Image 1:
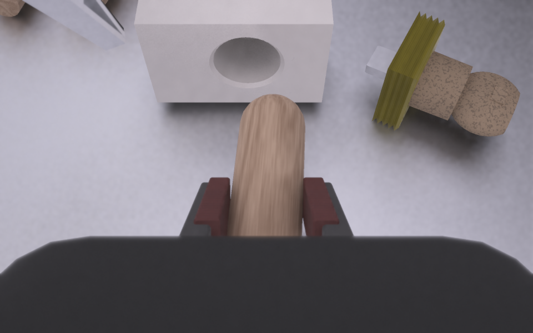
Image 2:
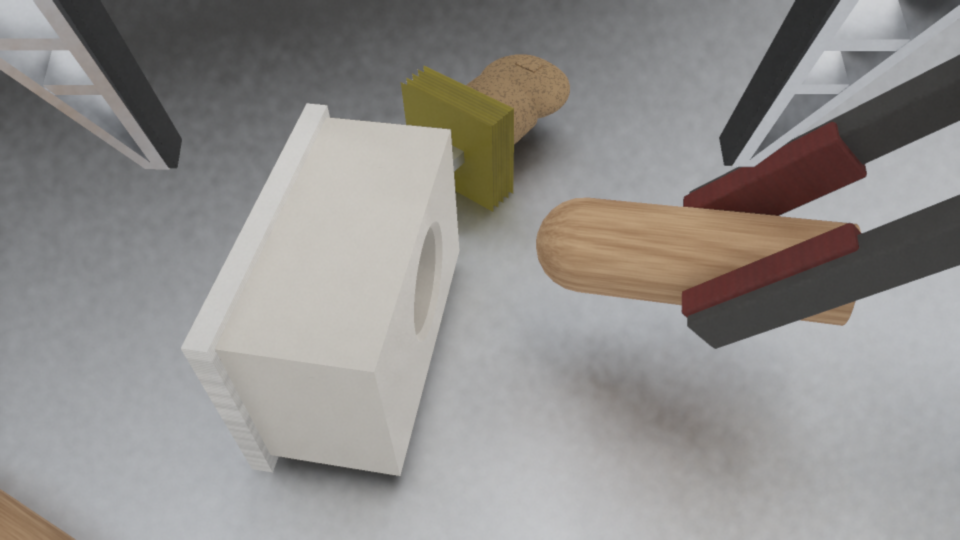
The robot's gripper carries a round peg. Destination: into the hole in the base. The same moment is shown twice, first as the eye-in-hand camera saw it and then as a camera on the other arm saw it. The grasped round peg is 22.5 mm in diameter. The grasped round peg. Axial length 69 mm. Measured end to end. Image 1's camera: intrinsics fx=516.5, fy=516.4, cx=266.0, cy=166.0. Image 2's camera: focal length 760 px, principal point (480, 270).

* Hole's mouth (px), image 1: (246, 64)
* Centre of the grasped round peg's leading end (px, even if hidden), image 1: (274, 102)
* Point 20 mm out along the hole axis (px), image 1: (245, 105)
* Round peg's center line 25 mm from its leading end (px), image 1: (269, 160)
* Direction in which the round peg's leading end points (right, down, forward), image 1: [0.07, -0.82, 0.57]
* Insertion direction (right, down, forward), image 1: [0.00, -0.86, 0.50]
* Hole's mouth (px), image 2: (429, 281)
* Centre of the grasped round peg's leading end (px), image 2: (537, 239)
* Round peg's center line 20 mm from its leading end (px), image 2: (621, 249)
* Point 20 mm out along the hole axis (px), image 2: (510, 291)
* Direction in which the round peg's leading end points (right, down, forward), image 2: [-0.96, -0.12, 0.24]
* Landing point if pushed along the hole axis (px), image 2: (436, 228)
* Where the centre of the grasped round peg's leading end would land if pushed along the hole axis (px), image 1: (273, 50)

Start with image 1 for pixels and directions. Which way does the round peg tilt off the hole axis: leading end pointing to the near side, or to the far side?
Far side

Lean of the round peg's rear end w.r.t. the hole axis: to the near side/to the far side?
Near side

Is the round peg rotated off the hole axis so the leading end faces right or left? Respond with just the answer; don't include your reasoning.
Right

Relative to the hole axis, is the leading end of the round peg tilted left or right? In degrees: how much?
4° right

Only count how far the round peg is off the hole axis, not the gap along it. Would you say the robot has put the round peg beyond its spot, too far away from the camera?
No

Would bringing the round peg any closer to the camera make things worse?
Yes

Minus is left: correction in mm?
-10.3 mm

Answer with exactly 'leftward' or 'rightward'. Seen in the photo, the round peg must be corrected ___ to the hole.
leftward

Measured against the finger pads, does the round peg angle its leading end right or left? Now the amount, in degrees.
4° right

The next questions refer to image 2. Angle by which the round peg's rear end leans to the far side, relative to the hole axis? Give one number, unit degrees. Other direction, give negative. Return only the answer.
-6
